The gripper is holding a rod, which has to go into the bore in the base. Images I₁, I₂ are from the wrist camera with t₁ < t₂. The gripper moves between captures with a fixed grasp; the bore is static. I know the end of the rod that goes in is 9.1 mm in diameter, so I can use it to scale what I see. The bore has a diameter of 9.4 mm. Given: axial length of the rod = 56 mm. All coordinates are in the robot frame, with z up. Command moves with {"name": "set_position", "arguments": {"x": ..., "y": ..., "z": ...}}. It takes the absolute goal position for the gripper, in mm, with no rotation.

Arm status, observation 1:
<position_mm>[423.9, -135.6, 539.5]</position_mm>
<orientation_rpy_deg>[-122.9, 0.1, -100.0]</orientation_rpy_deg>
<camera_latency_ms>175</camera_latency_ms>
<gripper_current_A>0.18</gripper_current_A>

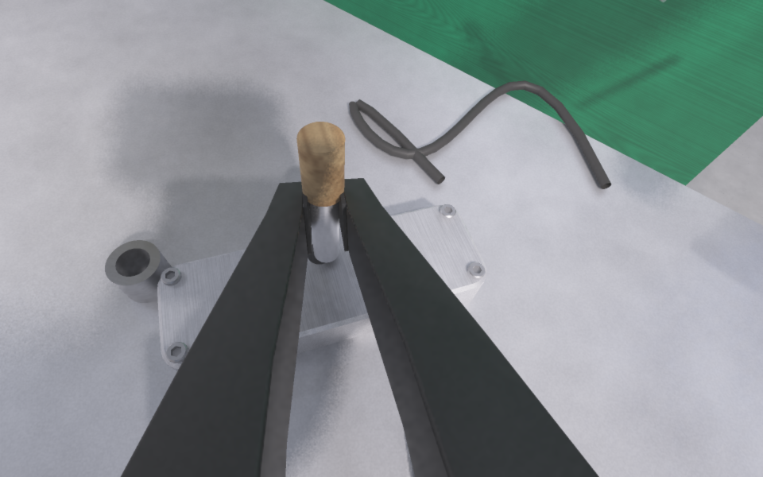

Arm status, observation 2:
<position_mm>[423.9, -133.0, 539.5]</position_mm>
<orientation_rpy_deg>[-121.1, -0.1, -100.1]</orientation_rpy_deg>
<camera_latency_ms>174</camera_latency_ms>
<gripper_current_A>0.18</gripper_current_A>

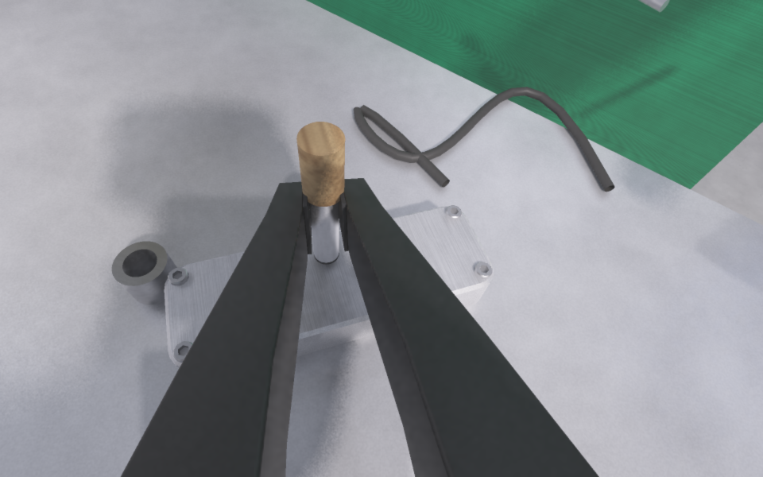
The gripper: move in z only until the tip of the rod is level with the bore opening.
{"name": "set_position", "arguments": {"x": 423.9, "y": -133.0, "z": 536.9}}
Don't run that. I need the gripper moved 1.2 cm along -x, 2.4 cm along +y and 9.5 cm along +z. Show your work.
Now at [423.9, -133.0, 539.5]
Move by [-12.0, 24.0, 95.0]
x: 423.9 - 12.0 = 411.9
y: -133.0 + 24.0 = -109.0
z: 539.5 + 95.0 = 634.5
Answer: {"name": "set_position", "arguments": {"x": 411.9, "y": -109.0, "z": 634.5}}
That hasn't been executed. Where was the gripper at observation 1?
[423.9, -135.6, 539.5]
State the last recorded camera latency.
174 ms
